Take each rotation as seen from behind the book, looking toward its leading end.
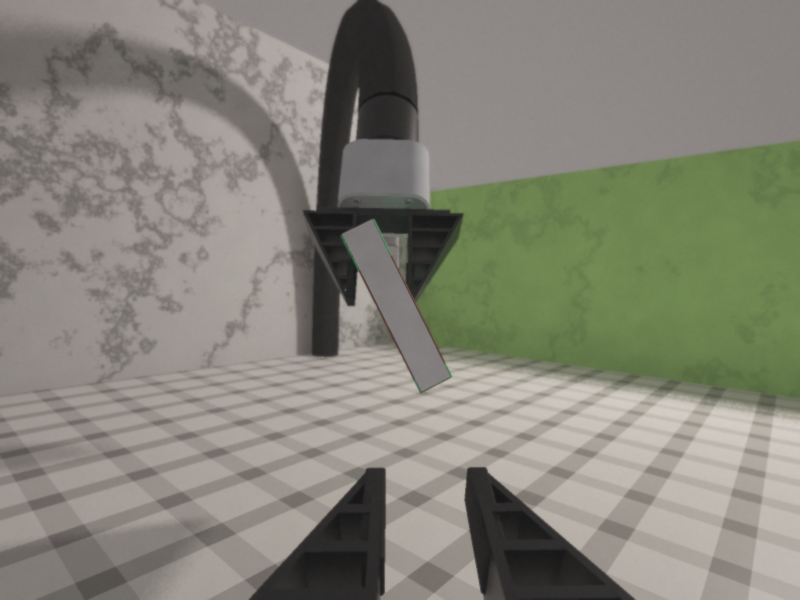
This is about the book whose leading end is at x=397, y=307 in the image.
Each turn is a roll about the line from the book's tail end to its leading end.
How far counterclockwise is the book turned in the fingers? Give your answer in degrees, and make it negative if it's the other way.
-28
